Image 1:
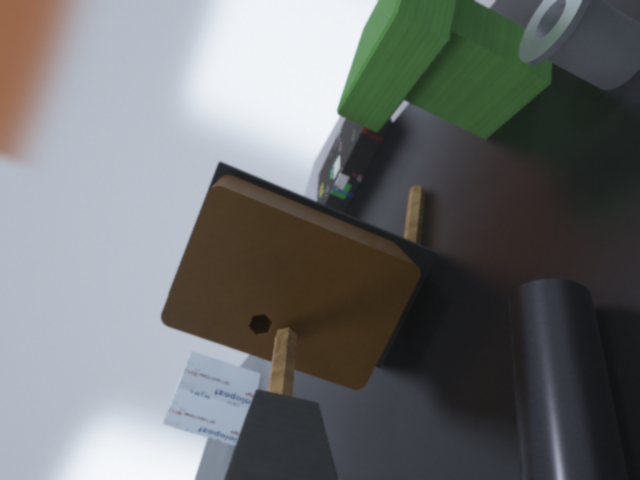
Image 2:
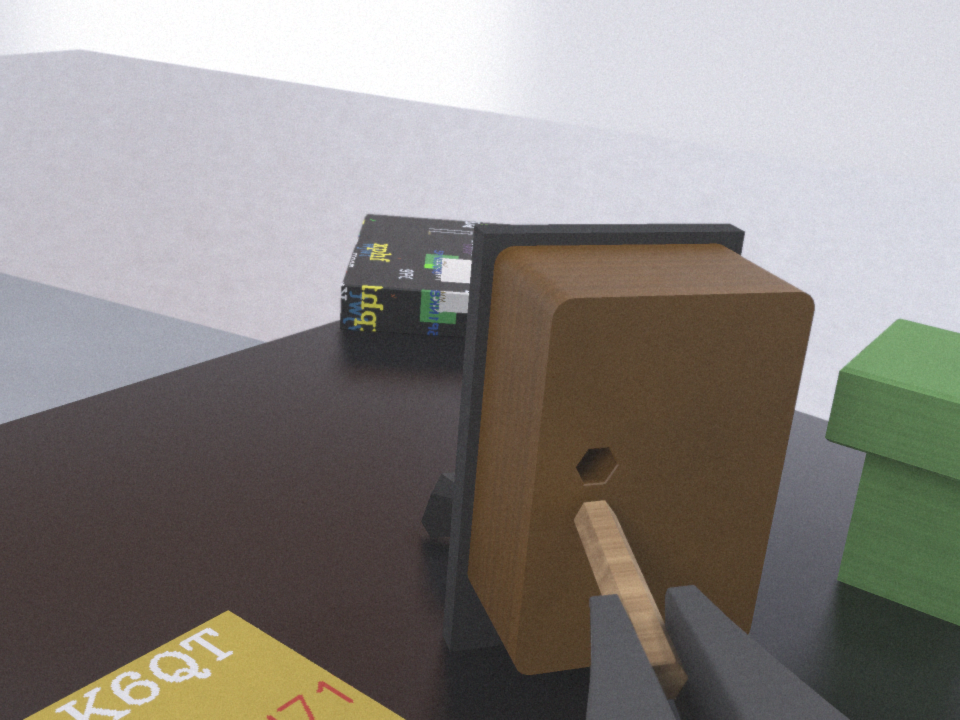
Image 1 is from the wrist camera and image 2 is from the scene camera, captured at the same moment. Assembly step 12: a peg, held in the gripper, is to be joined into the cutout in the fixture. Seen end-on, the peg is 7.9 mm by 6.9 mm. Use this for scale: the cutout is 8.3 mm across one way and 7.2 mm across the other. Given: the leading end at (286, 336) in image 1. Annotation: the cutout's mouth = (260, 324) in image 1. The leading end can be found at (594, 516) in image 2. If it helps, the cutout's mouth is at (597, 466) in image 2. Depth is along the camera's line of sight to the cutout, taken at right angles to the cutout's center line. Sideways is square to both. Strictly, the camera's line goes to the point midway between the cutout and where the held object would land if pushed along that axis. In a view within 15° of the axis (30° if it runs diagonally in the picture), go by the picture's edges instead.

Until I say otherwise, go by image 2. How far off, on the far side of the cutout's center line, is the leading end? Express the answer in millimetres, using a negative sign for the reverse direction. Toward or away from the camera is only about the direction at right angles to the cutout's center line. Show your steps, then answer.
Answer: Image 2: leading end at (594, 516), cutout at (597, 466)
Image 1: leading end at (286, 336), cutout at (260, 324)
Let g be the gap along the axis, d the offset away from image 2's camera, and s the offset to the right in image 2
s ≈ -6.3 mm
In image 2 it looks 6.7 mm out along the axis: 0.6 g + 0.8 d + 0.02 s = 6.7
In image 1 it looks 9.0 mm across the axis (right is positive): 0.93 d - 0.38 s = 9.0
Solving: g = 1.9 mm, d = 7.1 mm
Final answer: 7.1

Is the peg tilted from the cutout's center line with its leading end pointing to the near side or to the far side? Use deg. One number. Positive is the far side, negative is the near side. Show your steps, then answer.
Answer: Leading end at (594, 516)
30 mm back along its center line: (632, 609)
If it were straight, that would be at (667, 609)
The difference has a component of 19.8 px to the near side
At about 4.64 px/mm, that's 19.8 / 4.64 = 4.3 mm
Its back end leans asin(4.3 / 30) = 8° that way, so its leading end points to the far side
Final answer: 8

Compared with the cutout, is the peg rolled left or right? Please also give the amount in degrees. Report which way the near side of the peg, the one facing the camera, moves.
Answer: Left, 8 deg

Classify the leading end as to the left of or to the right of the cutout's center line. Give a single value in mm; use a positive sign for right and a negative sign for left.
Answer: -6.3

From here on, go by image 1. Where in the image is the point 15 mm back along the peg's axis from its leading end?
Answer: (283, 364)

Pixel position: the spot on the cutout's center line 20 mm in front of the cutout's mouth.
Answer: (259, 352)

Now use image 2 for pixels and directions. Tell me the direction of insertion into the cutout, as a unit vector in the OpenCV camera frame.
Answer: [-0.30, -0.37, 0.88]

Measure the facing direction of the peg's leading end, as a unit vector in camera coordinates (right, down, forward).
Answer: [-0.11, -0.36, 0.93]

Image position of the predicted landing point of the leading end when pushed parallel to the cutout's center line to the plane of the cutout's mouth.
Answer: (590, 512)

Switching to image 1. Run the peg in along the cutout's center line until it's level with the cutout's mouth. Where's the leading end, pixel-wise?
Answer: (286, 333)

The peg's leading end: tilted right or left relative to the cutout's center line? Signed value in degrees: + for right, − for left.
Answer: 5

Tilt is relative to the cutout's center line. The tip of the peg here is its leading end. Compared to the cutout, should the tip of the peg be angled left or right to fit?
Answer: Left.
